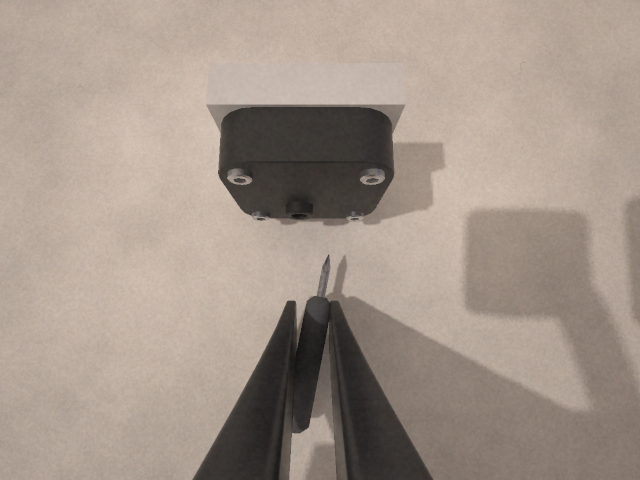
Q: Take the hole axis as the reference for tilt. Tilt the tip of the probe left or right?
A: Left
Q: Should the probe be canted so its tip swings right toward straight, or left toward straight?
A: Left
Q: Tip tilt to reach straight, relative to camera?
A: 3° away from the camera.
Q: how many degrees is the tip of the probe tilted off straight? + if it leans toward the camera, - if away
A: +3°
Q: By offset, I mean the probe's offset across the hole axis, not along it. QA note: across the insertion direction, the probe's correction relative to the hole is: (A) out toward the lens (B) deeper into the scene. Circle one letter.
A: A
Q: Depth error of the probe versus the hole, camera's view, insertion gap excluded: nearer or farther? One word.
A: farther
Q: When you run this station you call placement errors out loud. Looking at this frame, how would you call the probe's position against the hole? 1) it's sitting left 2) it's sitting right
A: 2
